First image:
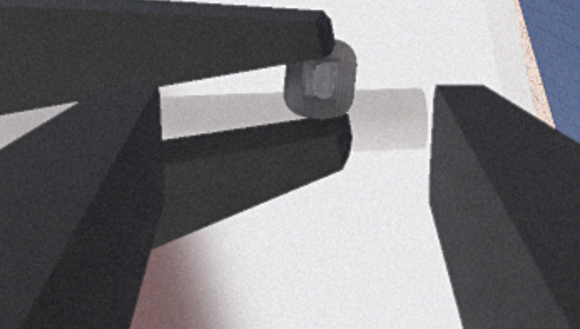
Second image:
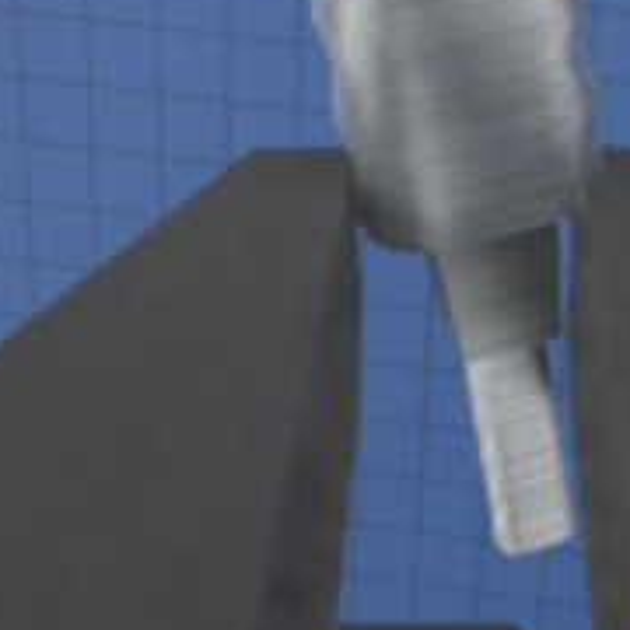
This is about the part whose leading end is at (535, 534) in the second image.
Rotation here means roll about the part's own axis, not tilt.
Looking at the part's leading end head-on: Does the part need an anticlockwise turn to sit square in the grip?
Yes
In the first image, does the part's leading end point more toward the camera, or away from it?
Toward
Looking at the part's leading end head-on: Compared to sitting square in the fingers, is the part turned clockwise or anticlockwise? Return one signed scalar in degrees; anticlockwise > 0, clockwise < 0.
-16.7
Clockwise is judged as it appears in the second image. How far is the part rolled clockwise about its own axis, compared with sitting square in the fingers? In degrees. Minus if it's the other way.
-16.7
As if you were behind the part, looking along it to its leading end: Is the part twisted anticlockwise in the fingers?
Yes
